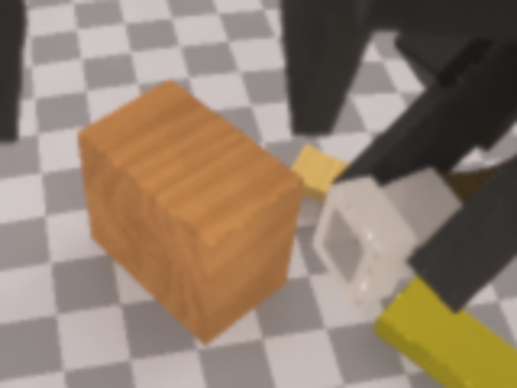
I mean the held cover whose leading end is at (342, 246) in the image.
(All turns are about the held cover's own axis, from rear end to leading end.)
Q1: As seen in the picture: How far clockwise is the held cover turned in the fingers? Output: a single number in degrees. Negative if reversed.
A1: +9.5
